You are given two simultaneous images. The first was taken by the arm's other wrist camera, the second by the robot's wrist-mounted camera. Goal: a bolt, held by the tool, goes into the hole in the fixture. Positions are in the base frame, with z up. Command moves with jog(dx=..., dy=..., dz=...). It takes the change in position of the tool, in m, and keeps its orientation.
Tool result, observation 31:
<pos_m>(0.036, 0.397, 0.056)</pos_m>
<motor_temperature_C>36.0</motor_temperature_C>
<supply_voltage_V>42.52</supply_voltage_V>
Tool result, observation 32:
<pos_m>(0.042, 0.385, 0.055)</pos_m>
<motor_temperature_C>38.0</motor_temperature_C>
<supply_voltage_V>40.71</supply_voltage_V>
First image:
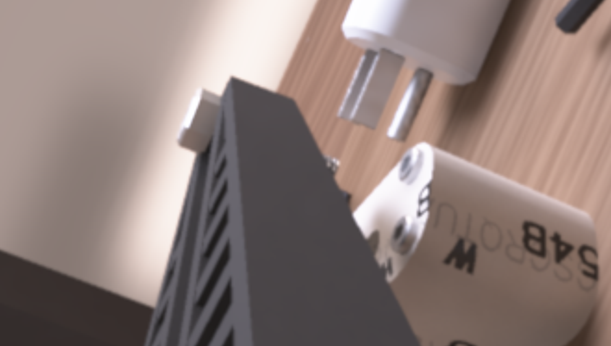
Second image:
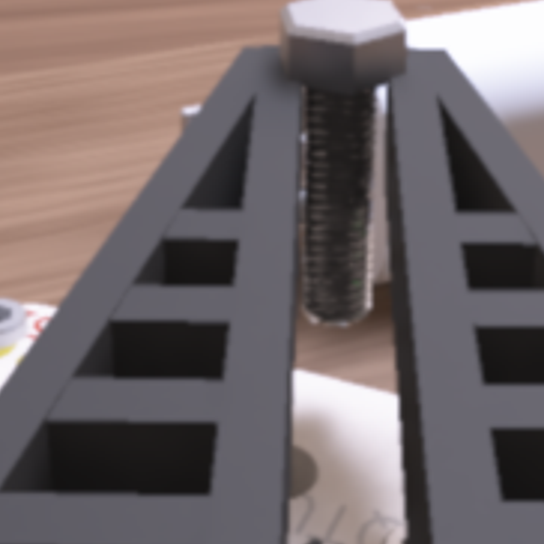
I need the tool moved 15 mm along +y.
jog(dx=0.000, dy=0.015, dz=0.000)
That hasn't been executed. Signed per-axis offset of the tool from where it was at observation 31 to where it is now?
(0.006, -0.012, -0.001)
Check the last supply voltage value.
40.71 V
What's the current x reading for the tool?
0.042
